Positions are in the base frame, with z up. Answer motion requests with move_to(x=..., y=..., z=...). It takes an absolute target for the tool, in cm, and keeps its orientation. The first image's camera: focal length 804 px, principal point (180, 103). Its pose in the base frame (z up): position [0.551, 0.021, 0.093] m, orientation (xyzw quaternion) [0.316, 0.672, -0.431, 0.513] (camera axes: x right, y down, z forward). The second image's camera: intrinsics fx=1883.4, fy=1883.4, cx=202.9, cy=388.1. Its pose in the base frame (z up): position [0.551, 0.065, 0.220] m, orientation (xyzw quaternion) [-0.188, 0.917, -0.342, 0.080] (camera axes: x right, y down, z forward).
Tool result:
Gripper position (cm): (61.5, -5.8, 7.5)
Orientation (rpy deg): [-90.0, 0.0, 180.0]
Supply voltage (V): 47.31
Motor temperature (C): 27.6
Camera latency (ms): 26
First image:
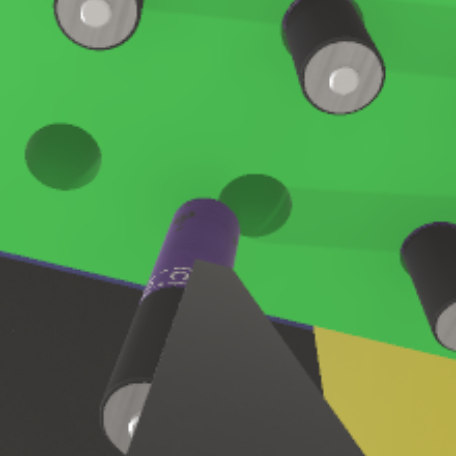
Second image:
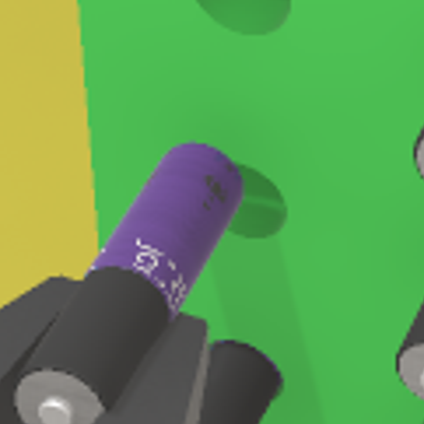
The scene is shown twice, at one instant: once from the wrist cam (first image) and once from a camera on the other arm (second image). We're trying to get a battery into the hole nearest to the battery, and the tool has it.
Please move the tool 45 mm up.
move_to(x=61.5, y=-5.8, z=12.0)
